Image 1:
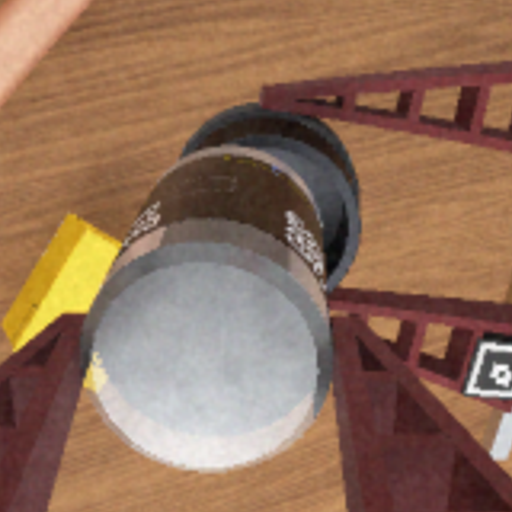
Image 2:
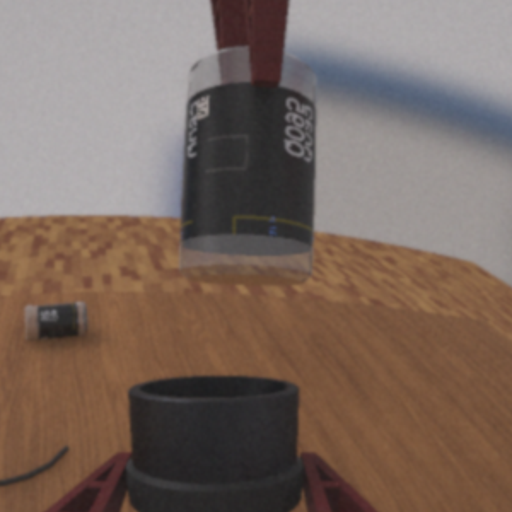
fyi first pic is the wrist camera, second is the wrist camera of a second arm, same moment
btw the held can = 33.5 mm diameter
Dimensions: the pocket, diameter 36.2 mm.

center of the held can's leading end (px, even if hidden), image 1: (231, 231)
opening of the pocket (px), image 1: (264, 229)
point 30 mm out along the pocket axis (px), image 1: (264, 284)
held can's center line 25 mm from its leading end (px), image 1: (221, 277)
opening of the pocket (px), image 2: (213, 385)
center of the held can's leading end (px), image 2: (245, 280)
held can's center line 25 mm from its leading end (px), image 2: (248, 186)
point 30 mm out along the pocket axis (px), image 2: (212, 262)
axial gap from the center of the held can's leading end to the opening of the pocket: 26.0 mm
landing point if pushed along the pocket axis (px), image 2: (245, 381)
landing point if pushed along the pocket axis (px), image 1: (235, 189)
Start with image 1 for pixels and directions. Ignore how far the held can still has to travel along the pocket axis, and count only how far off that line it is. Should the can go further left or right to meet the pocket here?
right
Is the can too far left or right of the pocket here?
left
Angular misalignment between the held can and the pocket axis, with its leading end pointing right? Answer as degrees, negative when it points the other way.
2
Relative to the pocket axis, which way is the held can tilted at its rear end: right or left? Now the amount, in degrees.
2° left
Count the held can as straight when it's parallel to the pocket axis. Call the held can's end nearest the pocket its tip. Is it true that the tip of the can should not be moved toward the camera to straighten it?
No
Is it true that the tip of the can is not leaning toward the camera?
Yes
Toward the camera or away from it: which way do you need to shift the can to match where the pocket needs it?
Away
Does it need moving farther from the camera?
Yes.
